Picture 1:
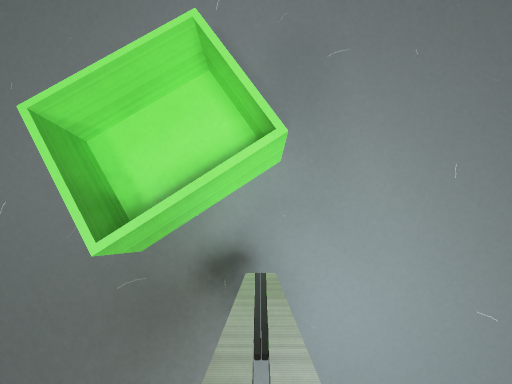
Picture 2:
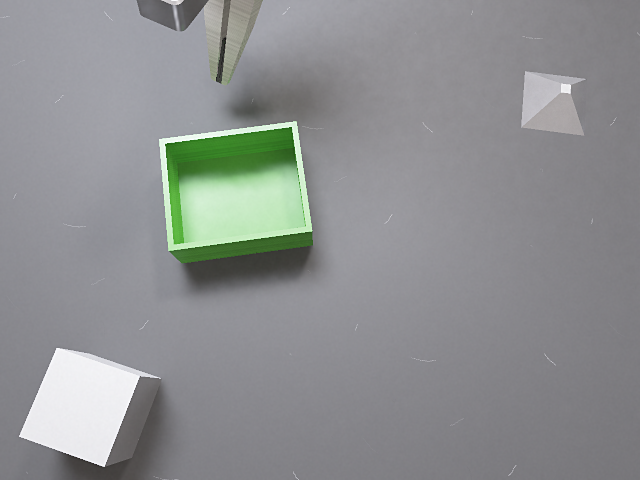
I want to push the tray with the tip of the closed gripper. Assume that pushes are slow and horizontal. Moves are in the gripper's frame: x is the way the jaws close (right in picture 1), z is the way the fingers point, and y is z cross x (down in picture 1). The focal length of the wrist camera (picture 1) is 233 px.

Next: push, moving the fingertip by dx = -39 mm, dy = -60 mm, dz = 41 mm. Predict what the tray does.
It slides, and turns counterclockwise by about 10° (seen from above).

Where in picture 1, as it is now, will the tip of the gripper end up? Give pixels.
(187, 132)

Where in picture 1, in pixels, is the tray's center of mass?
(170, 141)

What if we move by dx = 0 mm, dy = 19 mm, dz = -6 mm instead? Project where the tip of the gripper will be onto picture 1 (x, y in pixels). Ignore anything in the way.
(260, 315)

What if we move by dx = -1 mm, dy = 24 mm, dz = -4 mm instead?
(258, 319)

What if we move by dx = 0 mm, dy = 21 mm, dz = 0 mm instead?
(260, 308)

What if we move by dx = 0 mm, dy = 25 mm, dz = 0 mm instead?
(260, 313)
